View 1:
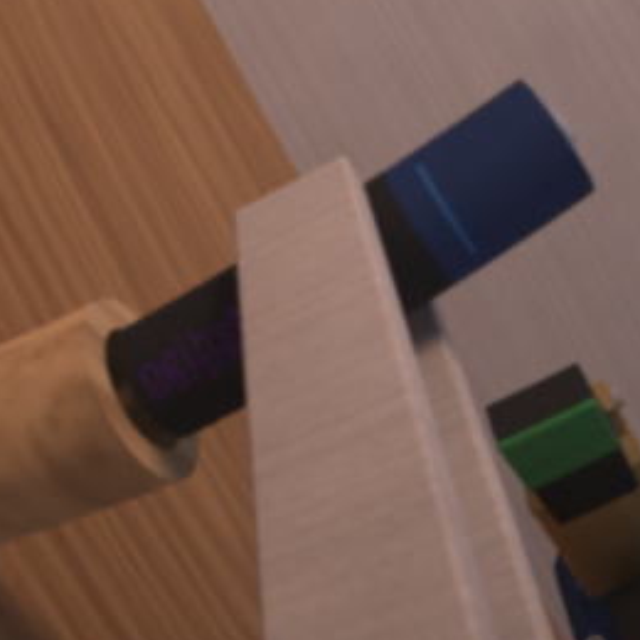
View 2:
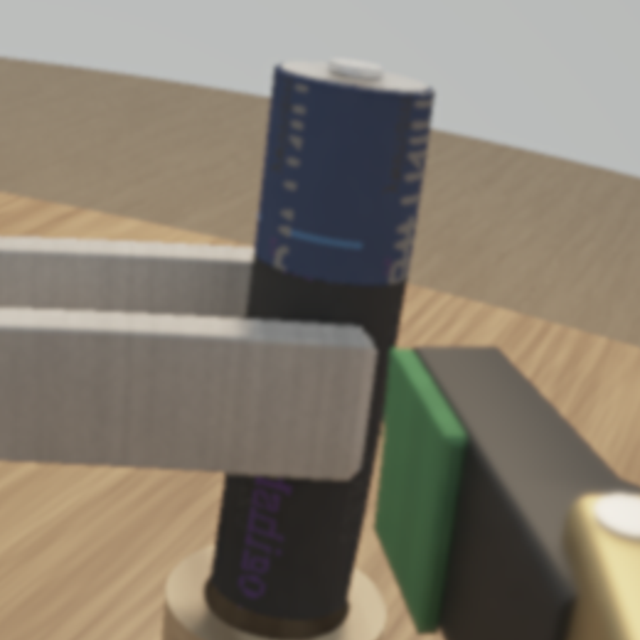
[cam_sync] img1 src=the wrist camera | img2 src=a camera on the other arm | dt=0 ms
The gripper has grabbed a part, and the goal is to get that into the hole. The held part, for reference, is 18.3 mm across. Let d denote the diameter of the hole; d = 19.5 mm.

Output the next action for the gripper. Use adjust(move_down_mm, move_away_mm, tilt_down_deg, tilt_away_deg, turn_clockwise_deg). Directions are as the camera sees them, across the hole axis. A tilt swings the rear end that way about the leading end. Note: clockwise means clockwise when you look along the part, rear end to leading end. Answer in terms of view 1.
adjust(0.1, 0.0, 4, 0, 0)
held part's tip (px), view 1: (155, 382)
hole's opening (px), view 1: (144, 388)
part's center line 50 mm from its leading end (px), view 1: (464, 198)
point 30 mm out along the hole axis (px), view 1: (331, 298)
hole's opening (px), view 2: (276, 597)
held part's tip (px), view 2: (279, 584)
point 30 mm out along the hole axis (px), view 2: (305, 385)
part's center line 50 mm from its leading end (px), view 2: (338, 203)
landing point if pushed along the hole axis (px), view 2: (277, 597)
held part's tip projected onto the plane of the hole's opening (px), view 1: (143, 387)
